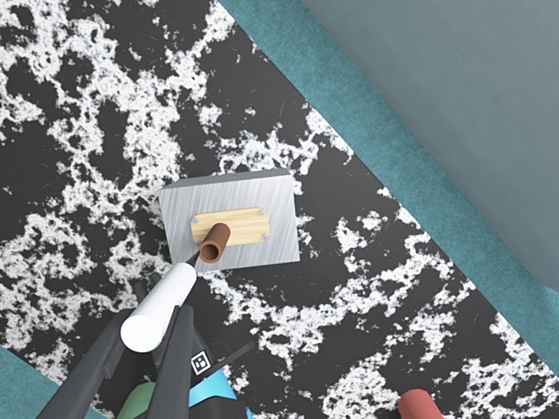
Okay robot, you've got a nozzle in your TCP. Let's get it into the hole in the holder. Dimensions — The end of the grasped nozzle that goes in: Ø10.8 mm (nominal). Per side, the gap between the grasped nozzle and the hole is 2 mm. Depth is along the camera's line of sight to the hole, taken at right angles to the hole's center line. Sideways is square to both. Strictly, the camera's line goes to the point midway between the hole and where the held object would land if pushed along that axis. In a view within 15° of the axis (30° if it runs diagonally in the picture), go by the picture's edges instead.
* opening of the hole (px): (210, 252)
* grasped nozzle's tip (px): (198, 251)
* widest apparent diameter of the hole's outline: 18 px
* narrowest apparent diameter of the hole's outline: 16 px
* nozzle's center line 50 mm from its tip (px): (181, 276)
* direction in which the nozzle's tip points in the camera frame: [-0.03, -0.19, 0.98]
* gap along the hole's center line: 2 mm
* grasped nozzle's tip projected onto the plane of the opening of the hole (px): (199, 251)
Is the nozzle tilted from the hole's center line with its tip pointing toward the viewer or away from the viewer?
away
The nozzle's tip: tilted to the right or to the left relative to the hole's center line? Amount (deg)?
right, 1.2 degrees
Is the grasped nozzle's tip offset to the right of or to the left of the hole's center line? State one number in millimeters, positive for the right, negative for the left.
-8
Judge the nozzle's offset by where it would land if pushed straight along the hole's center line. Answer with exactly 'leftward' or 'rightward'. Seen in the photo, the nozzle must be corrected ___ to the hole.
rightward
